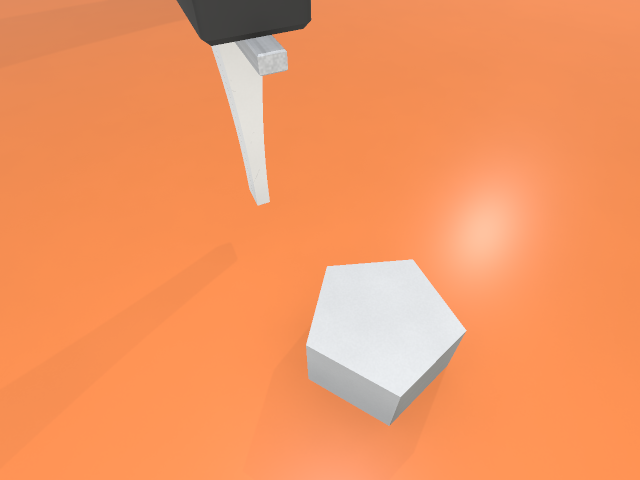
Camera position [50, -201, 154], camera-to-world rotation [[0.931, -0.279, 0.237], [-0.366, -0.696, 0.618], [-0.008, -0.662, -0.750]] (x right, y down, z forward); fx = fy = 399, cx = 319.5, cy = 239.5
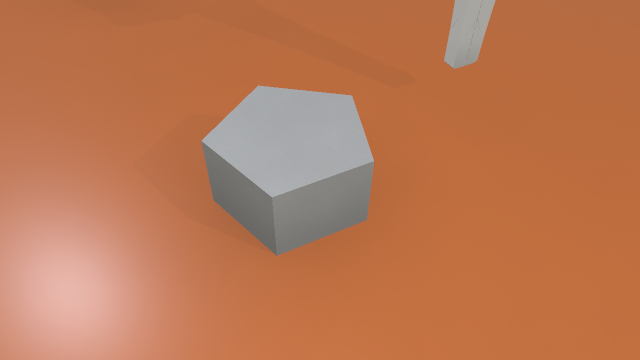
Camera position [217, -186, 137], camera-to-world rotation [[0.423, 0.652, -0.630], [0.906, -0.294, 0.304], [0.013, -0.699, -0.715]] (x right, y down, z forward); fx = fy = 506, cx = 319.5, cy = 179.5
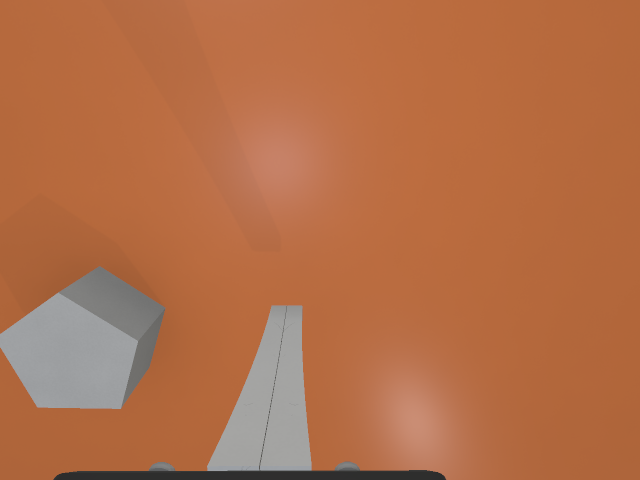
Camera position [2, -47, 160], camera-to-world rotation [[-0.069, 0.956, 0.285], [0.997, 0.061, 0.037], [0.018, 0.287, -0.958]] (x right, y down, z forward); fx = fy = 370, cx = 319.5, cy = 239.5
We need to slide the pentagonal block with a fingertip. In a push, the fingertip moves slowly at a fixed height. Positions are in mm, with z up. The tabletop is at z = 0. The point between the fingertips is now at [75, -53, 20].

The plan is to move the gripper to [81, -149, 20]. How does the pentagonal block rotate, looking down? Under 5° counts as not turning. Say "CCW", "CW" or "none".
CCW

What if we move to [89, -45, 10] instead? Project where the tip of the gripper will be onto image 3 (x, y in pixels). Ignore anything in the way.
[305, 329]

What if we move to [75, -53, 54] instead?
[280, 359]

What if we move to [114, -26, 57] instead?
[351, 462]
